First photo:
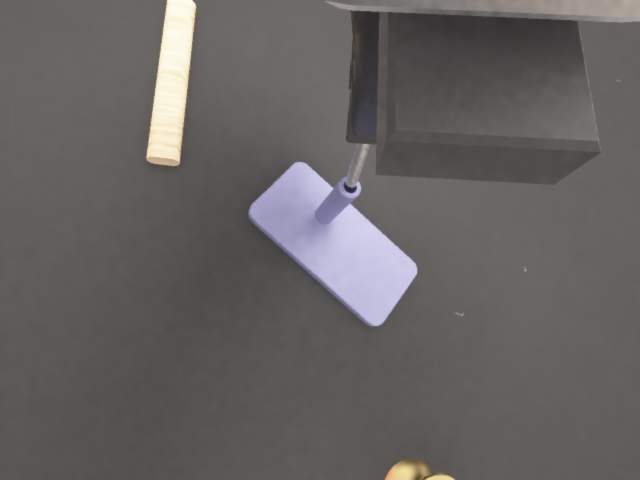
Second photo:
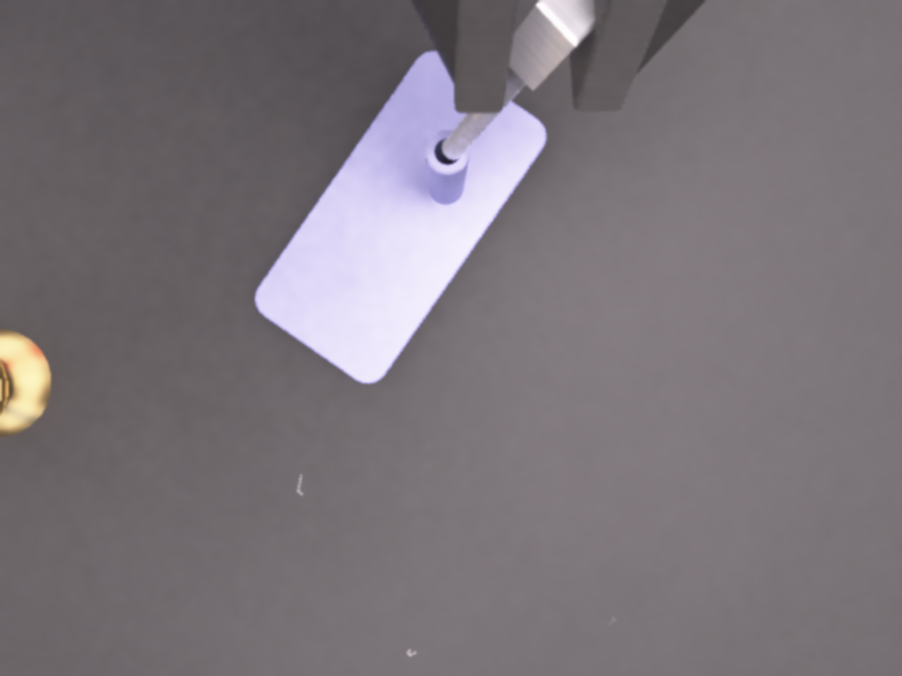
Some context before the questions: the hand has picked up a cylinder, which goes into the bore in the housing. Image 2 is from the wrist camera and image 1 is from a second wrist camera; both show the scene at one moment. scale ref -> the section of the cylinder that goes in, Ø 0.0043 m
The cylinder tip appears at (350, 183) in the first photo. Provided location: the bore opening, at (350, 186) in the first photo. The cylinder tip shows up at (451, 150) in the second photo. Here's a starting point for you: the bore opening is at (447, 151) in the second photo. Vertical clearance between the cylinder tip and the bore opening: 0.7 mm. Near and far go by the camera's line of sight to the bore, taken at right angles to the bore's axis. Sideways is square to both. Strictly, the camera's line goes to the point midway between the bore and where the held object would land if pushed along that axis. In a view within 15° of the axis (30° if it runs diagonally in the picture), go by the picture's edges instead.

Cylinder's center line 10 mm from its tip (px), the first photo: (356, 164)
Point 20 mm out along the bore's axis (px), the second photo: (449, 121)
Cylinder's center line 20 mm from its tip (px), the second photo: (490, 104)
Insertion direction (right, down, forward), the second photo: [0.00, -0.01, 1.00]
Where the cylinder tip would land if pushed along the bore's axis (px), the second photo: (451, 151)
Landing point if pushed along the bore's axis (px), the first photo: (350, 184)

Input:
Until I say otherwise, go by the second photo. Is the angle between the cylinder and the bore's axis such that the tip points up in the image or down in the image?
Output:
Down

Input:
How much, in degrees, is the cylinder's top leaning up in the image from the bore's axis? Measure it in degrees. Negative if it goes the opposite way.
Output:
8
